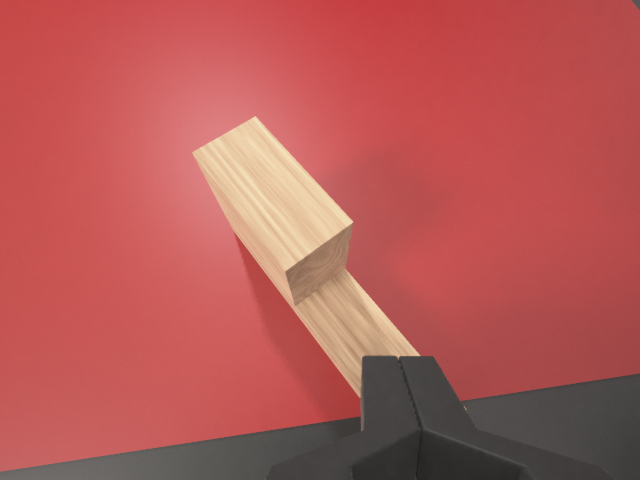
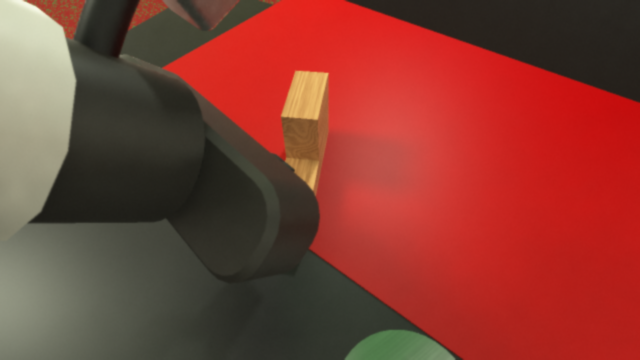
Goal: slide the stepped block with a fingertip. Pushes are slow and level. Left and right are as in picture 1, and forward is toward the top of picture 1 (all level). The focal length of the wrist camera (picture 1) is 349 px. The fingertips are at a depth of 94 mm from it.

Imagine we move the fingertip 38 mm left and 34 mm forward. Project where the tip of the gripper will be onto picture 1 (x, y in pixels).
(265, 259)

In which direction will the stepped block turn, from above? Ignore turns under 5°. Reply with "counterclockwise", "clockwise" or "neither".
clockwise
